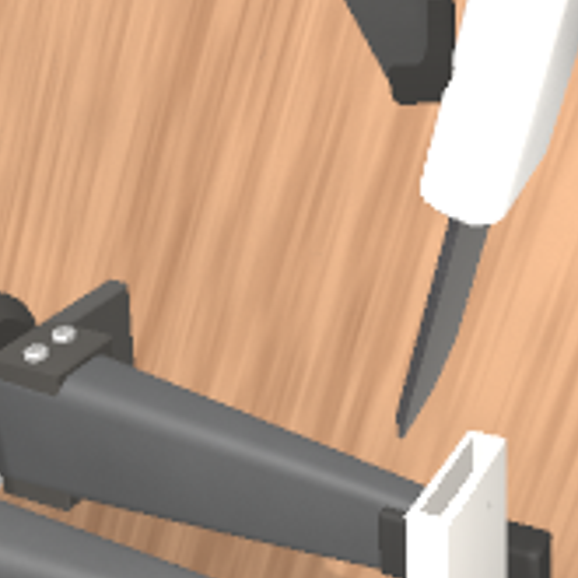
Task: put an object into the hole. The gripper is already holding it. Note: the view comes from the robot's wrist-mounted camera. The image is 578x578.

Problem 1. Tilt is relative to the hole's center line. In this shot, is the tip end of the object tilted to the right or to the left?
It's tilted to the left.
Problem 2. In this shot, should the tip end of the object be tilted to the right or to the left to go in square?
It should be tilted to the right.
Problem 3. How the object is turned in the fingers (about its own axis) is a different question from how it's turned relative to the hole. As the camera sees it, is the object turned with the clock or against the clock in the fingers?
with
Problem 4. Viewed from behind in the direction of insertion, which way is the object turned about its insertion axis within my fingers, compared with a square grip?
Clockwise
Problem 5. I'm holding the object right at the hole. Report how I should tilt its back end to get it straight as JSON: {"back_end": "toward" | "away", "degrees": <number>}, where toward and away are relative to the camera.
{"back_end": "away", "degrees": 17}
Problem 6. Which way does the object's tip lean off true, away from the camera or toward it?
Away
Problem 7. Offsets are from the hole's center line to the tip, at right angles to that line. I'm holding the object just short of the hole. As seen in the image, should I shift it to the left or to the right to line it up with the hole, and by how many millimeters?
To the right, 5.9 mm
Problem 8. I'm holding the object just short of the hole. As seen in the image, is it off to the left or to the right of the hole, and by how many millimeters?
To the left, 5.9 mm
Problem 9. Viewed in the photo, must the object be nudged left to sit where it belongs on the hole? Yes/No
No
